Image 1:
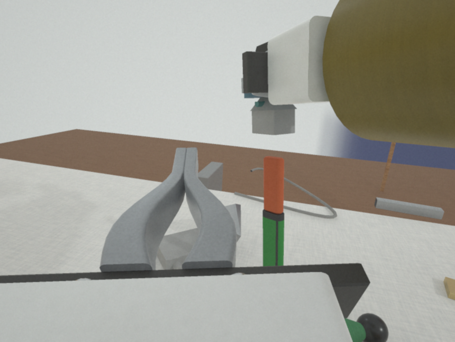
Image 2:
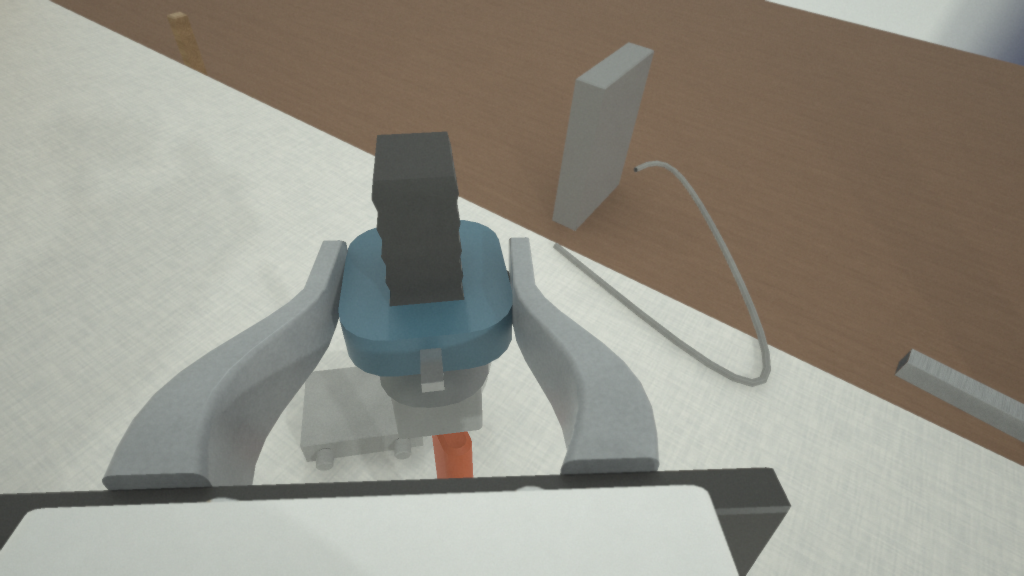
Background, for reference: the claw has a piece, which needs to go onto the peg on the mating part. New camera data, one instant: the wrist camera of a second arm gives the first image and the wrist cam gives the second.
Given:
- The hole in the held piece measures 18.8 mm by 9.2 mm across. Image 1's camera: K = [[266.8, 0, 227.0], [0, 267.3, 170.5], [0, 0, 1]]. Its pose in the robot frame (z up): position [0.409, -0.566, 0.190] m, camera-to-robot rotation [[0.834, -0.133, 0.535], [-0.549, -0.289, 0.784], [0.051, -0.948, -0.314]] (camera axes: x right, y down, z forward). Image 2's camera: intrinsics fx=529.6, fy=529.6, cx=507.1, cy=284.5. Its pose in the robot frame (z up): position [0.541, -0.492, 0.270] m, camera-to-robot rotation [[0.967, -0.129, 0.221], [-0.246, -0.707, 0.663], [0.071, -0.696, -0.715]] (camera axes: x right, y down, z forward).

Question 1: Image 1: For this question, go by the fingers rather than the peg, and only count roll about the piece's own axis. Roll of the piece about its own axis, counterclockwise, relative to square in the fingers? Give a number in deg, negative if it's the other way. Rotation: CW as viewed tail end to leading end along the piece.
6.1
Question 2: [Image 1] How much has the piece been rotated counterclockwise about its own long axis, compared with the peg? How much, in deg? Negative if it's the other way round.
-17.3
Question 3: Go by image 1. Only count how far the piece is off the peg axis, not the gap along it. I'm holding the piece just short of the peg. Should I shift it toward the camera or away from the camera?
I should shift it away from the camera.
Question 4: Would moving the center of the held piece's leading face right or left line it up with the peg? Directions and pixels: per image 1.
Right
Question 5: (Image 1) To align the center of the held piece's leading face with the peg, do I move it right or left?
Right
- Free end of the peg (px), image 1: (273, 157)
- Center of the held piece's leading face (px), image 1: (272, 133)
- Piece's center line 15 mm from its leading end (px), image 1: (272, 113)
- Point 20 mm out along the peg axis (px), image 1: (273, 131)
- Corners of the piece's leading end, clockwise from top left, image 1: (251, 133), (271, 131), (295, 133), (274, 135)
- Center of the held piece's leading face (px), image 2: (438, 387)
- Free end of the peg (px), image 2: (450, 426)
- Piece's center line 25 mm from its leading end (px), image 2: (430, 313)
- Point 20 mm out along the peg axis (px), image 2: (446, 379)
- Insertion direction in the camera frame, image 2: [-0.02, 0.77, 0.64]
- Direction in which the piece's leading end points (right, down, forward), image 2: [-0.01, 0.78, 0.62]
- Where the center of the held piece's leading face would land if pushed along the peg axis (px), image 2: (442, 431)
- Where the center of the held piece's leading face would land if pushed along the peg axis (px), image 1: (272, 157)
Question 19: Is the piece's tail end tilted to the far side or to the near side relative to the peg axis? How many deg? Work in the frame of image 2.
1.1° to the far side
